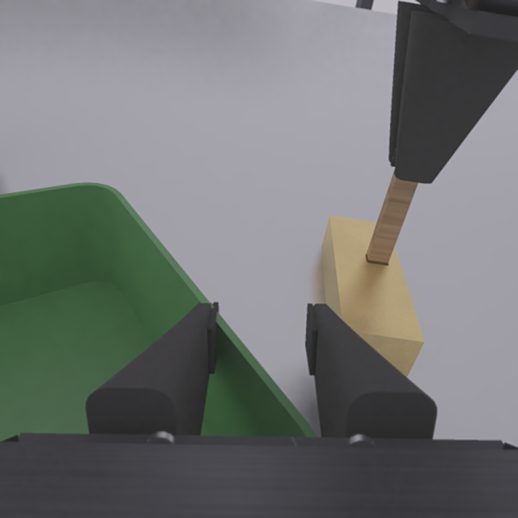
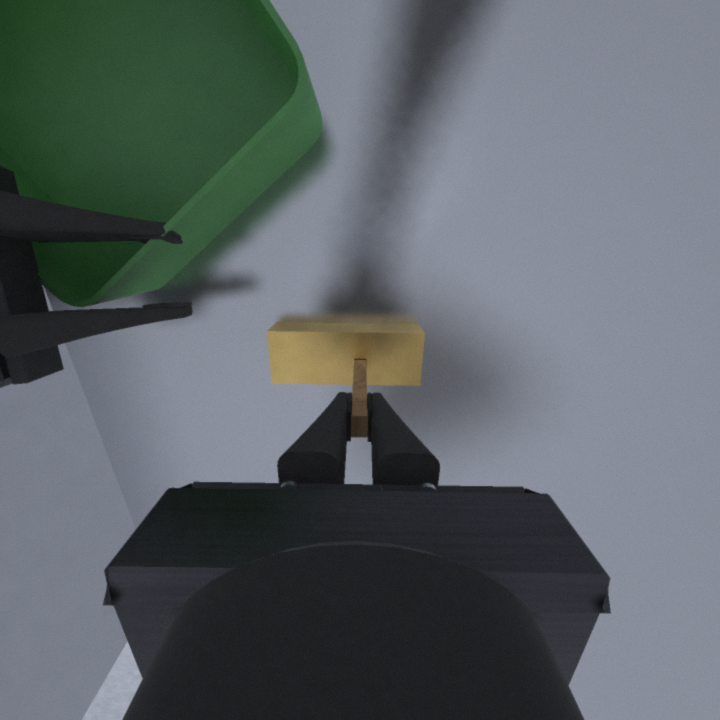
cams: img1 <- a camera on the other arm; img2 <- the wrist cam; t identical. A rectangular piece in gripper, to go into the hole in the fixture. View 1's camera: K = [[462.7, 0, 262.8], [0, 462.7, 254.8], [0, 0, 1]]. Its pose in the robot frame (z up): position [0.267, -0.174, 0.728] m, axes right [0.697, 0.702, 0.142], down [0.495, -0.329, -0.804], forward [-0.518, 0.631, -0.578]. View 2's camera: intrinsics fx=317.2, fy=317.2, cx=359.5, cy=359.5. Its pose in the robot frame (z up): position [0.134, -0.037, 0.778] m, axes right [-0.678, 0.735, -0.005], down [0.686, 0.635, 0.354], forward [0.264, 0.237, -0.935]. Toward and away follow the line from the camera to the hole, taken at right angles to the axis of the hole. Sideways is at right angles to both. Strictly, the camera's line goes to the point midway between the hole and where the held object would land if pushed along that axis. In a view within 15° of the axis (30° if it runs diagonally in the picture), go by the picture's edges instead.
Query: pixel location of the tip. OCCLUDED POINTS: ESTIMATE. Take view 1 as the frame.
(377, 257)
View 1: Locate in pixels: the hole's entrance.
(376, 259)
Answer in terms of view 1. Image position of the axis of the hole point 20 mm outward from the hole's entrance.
(388, 225)
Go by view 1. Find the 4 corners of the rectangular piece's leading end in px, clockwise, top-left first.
(366, 251), (386, 254), (388, 263), (368, 259)
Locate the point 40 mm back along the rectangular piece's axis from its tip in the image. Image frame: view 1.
(402, 185)
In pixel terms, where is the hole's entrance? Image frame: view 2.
(359, 367)
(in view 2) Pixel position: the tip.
(359, 367)
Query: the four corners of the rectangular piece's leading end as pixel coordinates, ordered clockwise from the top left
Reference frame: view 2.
(354, 359), (365, 360), (365, 375), (354, 375)
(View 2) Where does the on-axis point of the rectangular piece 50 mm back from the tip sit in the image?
(359, 409)
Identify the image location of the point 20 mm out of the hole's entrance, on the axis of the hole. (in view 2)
(359, 381)
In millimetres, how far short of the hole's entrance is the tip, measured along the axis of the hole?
1.3 mm
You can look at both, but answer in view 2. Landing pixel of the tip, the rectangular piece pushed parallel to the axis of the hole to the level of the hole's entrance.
(359, 367)
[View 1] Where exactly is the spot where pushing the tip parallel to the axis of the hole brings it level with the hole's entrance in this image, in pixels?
(376, 259)
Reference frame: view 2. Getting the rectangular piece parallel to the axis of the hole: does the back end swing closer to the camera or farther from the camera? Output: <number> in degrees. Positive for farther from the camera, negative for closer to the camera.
0
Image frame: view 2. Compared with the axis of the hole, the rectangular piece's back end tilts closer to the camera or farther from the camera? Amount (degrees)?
0°
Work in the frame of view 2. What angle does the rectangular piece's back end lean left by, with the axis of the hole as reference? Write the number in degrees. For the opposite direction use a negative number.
0
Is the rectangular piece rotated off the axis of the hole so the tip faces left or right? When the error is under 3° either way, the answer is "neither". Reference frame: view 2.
neither
